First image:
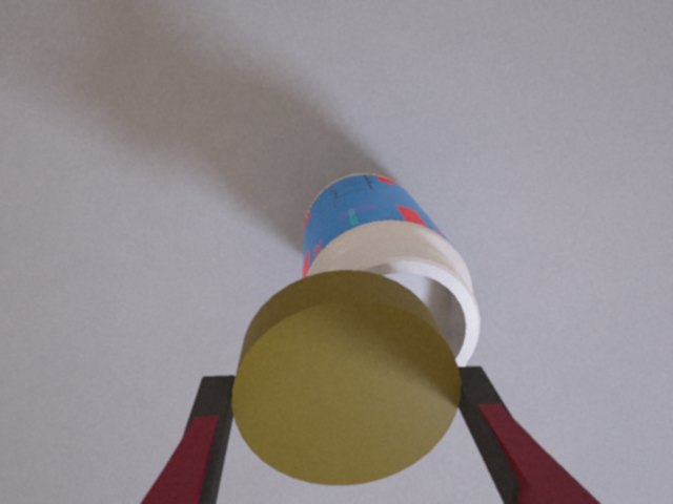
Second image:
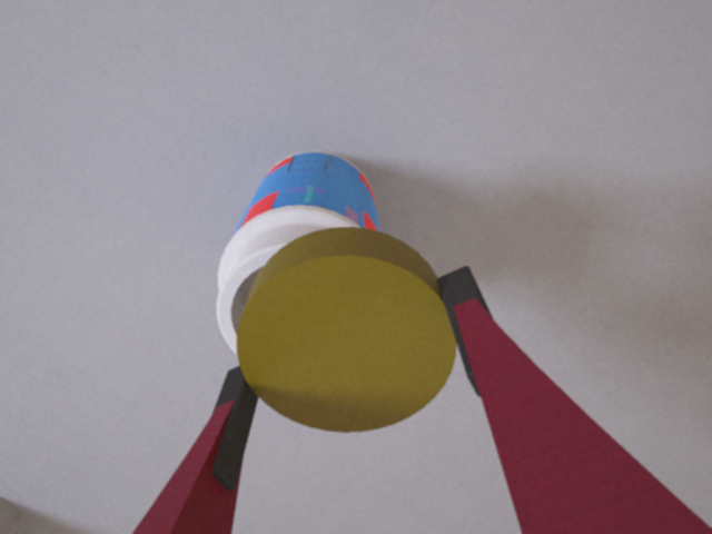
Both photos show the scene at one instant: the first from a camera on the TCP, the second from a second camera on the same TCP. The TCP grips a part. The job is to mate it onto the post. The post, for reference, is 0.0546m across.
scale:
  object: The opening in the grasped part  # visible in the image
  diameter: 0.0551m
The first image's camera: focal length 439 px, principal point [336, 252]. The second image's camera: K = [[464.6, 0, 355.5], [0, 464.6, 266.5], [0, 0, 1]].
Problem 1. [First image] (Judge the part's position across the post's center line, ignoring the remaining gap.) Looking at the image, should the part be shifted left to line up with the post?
No
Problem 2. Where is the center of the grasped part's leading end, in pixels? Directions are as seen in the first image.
[342, 360]
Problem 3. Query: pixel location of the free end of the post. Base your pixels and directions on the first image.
[397, 335]
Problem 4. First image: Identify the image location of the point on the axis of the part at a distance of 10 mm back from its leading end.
[345, 382]
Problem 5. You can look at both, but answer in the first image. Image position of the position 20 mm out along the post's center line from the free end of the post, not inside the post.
[410, 374]
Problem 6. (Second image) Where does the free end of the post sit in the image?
[298, 319]
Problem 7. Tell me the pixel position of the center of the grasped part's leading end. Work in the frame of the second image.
[347, 316]
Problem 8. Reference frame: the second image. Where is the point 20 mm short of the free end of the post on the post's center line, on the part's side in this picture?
[292, 356]
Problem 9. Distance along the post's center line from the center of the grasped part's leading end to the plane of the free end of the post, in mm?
12 mm
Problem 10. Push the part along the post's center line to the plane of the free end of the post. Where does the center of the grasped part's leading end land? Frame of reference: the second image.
[347, 295]
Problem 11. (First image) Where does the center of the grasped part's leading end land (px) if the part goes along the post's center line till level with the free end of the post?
[339, 337]
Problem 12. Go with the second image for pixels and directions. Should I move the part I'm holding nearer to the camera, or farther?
I should move it farther.
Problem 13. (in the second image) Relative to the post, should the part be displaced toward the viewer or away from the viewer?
Away from the viewer
